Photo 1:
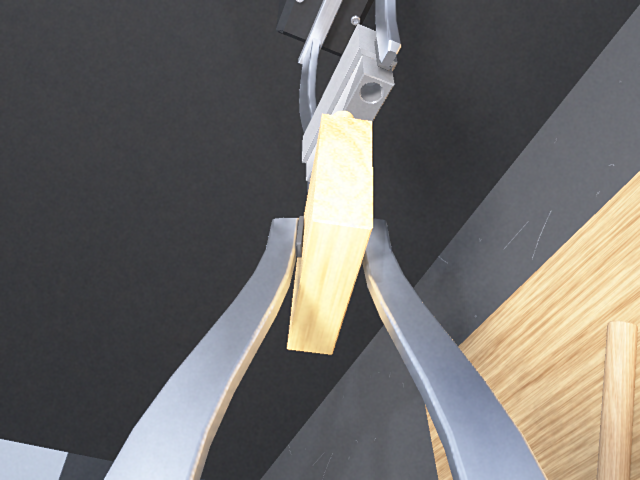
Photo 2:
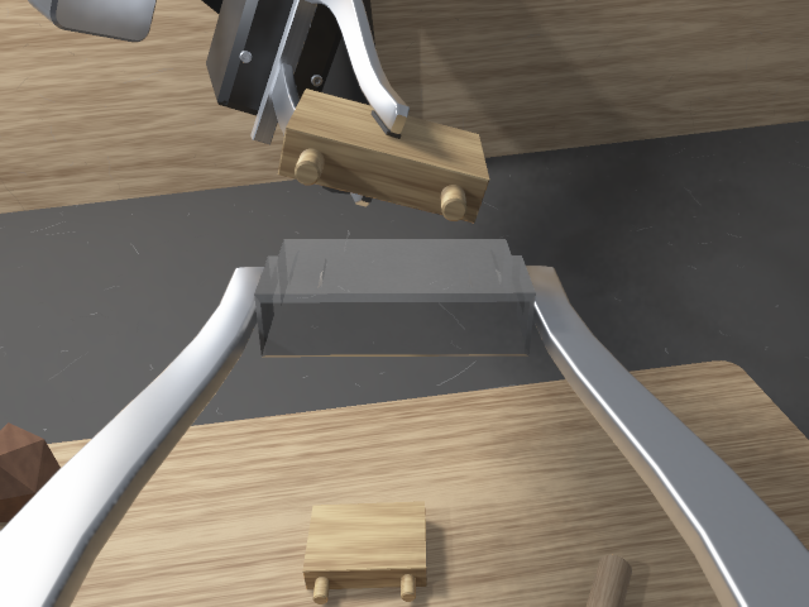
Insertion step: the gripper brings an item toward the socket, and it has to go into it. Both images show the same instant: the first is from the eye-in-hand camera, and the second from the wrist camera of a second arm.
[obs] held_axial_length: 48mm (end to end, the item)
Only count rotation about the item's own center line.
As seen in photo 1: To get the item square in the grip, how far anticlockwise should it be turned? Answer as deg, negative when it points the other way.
9
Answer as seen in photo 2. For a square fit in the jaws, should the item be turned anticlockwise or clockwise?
clockwise
